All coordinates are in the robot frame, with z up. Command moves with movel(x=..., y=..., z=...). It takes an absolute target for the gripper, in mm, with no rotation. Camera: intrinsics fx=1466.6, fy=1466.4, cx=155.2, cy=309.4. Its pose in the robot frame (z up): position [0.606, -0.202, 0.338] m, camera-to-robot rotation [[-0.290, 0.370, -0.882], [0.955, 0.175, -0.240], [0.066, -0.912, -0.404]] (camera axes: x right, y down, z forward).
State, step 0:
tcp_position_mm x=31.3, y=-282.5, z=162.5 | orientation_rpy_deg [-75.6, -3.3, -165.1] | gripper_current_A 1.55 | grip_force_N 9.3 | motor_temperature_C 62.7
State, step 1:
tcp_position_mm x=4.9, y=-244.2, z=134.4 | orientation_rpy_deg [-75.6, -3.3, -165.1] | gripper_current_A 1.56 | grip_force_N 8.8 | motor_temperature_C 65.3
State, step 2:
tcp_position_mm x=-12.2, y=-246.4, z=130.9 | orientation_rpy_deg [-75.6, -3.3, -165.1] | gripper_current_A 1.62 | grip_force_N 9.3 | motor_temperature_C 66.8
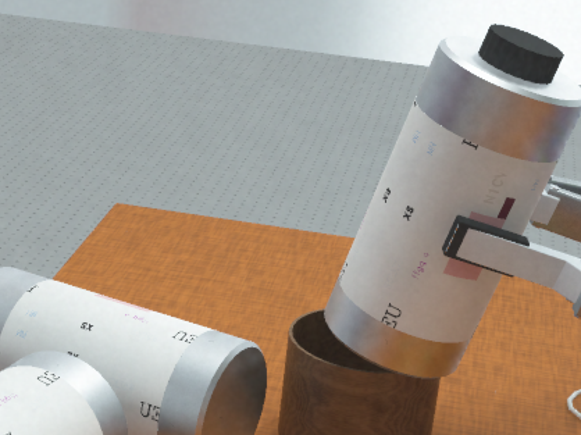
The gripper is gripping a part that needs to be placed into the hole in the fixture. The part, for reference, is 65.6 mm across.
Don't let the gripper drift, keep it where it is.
movel(x=-12.2, y=-246.4, z=130.9)
